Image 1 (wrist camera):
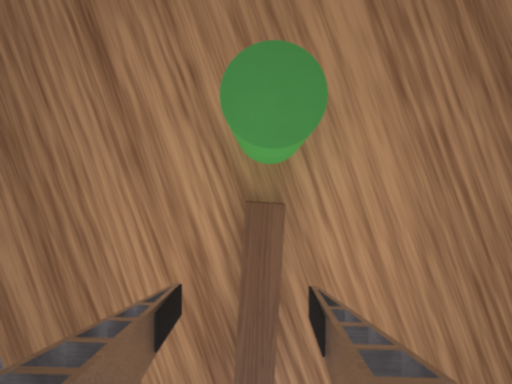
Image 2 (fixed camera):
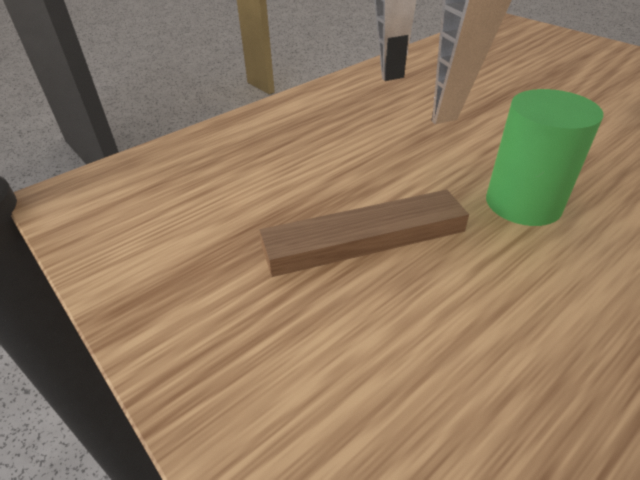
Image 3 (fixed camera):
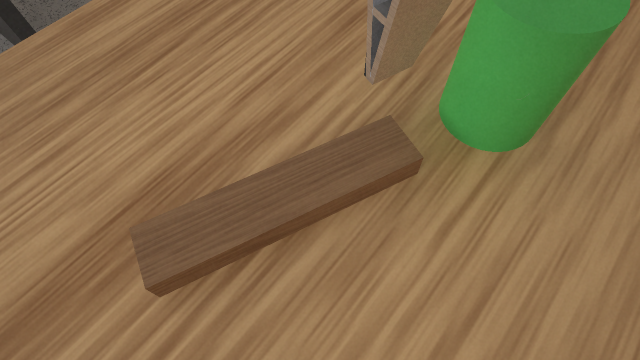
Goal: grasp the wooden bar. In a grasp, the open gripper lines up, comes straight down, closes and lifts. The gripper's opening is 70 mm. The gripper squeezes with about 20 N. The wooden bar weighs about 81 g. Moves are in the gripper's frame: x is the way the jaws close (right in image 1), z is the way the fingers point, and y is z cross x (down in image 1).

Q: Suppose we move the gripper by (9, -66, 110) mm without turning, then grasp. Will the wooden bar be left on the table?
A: Yes.

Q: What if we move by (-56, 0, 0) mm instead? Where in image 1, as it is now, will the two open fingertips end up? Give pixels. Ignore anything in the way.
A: (83, 297) and (206, 299)

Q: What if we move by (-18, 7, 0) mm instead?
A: (149, 311) and (274, 314)

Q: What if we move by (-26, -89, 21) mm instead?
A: (152, 145) and (261, 145)
